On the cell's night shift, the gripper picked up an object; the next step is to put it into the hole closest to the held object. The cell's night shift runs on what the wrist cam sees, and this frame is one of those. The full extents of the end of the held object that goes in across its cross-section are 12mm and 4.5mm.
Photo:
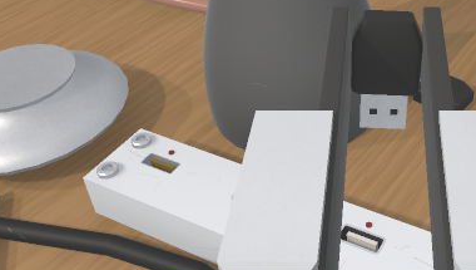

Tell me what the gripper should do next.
Swing the object's top 3° left, pivoting on its lower end. Twist it 25° clockwise, as seen from its top. Shift the object 6.5 mm left and 6.1 mm toward the camera. Then push it straight in.
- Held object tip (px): (382, 123)
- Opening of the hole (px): (360, 238)
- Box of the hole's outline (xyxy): [337, 225, 384, 253]
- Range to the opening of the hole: 19.4 cm
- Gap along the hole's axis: 38.6 mm
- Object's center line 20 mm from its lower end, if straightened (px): (382, 61)
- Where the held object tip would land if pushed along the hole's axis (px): (382, 221)
